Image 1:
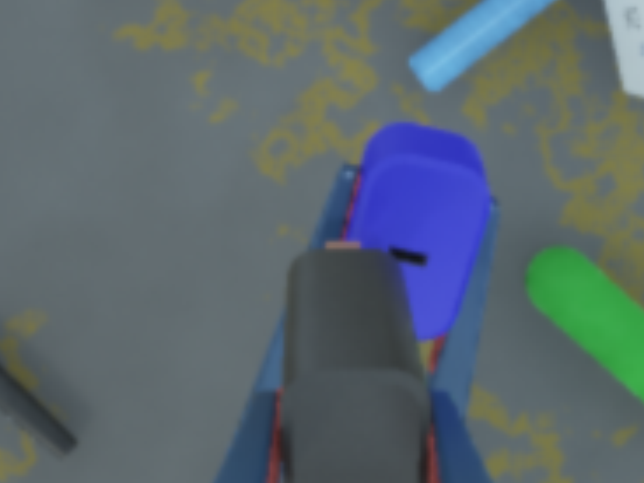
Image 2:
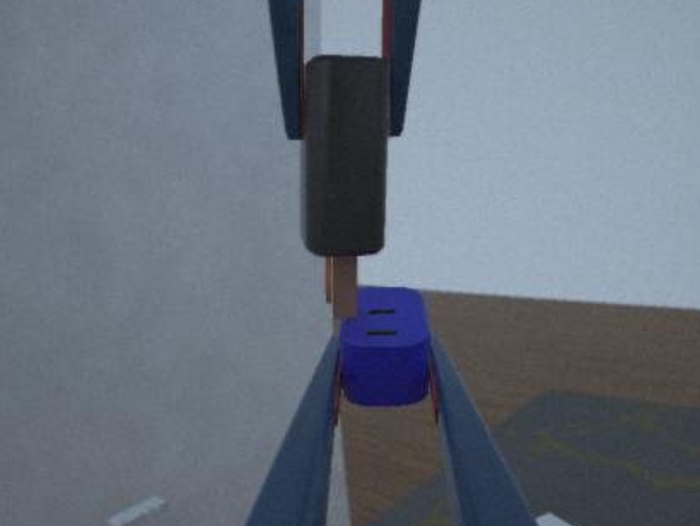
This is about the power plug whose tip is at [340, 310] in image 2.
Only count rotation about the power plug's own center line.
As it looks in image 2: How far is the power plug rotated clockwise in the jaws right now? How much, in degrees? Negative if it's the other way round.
0

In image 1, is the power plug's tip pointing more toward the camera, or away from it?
Away
